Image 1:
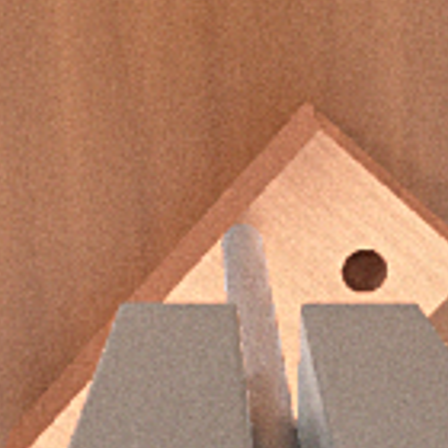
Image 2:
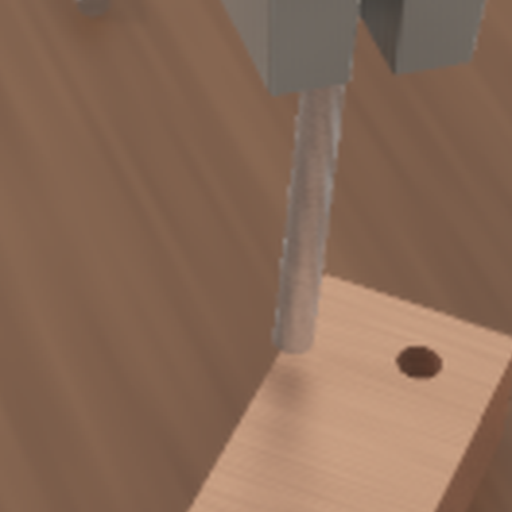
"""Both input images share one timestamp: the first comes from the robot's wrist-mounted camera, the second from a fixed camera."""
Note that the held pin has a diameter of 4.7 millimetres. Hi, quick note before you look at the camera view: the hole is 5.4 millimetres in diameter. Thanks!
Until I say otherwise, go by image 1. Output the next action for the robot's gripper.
Shift the held pin 12.6 mm to the right and 8.1 mm further from the camera. Then push it straight in.
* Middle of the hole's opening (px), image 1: (364, 271)
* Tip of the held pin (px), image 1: (242, 244)
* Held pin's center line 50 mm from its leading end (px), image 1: (265, 429)
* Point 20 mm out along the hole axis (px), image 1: (388, 331)
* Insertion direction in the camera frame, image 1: [0.00, -0.35, 0.94]
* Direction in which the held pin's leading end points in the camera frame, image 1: [0.00, -0.35, 0.94]
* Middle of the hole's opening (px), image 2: (419, 362)
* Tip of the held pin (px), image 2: (293, 340)
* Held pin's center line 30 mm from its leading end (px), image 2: (315, 151)
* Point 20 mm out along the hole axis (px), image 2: (438, 240)
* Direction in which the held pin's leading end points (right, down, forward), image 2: [-0.05, 0.75, 0.66]
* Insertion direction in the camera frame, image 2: [-0.05, 0.75, 0.66]
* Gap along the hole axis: 3.3 mm
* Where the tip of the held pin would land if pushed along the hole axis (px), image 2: (291, 359)
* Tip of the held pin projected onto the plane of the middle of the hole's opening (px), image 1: (241, 236)
